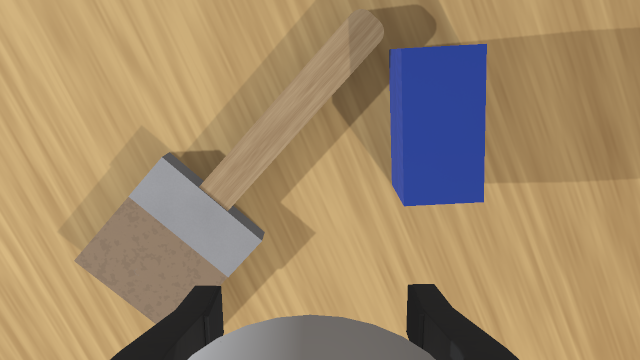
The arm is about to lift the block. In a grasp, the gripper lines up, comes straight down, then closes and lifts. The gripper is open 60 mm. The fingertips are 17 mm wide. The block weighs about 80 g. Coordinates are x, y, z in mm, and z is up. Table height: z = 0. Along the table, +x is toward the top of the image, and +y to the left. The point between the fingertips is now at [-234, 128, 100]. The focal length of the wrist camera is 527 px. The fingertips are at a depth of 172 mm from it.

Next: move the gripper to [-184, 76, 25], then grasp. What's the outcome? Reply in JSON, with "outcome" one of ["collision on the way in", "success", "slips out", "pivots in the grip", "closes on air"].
{"outcome": "success"}

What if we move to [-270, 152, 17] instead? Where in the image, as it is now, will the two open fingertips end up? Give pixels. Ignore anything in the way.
[206, 296] and [328, 295]

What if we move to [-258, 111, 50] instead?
[286, 305] and [426, 304]

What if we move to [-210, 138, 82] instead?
[201, 221] and [374, 219]
